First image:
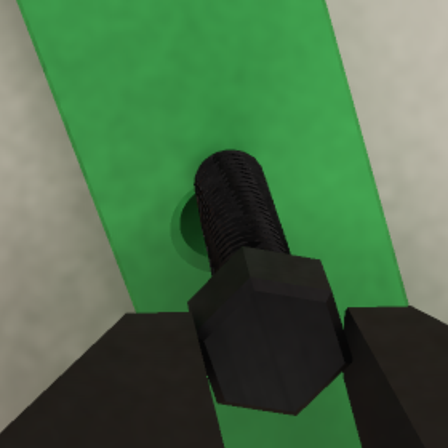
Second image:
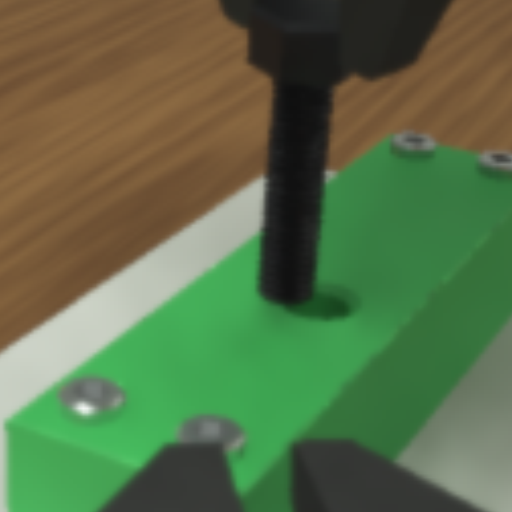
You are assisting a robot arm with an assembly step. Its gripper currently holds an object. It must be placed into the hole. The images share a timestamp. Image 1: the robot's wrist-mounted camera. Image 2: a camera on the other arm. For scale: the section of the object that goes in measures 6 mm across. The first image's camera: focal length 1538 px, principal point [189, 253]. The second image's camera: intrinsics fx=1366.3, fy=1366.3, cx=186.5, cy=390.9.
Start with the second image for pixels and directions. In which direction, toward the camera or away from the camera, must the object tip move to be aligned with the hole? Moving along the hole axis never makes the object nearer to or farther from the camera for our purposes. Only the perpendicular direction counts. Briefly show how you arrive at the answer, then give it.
The second image: tip at [285, 291], hole at [318, 300]
The first image: tip at [228, 181], hole at [223, 226]
Let g be the gap along the axis, d the offset away from the second image's camera, and s the offset to the right in the second image
s ≈ -3.5 mm
In the second image it looks 0.5 mm out along the axis: 0.9 g + 0.44 d + 0.01 s = 0.5
In the first image it looks -3.3 mm out along the axis: 0.48 g + 0.81 d + 0.34 s = -3.3
Solving: g = 2.6 mm, d = -4.2 mm
Answer: away

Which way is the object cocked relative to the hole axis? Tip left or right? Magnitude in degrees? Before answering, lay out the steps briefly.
Tip at [285, 291]
20 mm back along its center line: [301, 107]
If it were straight, that would be at [302, 101]
The difference has a component of 0.3 px left
At about 10.7 px/mm, that's 0.3 / 10.7 = 0.0 mm
Its rear end leans asin(0.0 / 20) = 0° that way
Answer: 0°

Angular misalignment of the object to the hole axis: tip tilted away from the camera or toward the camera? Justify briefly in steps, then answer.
Tip at [285, 291]
20 mm back along its center line: [301, 107]
If it were straight, that would be at [302, 101]
The difference has a component of 6.1 px toward the camera
At about 3.41 px/mm, that's 6.1 / 3.41 = 1.8 mm
Its rear end leans asin(1.8 / 20) = 5° that way, so its tip points away from the camera
Answer: away

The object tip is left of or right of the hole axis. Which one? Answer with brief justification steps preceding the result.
Tip at [285, 291], hole at [318, 300]
Gap along the axis ≈ 2.6 mm
Pushed straight in, it lands at [283, 314]
Its miss has a component of 33.8 px left
Scale that way ≈ 9.67 px/mm
Offset = 33.8 / 9.67 = 3.5 mm
Answer: left
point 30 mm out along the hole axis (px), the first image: [290, 427]
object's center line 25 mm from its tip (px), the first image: [266, 319]
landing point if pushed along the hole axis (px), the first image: [224, 168]
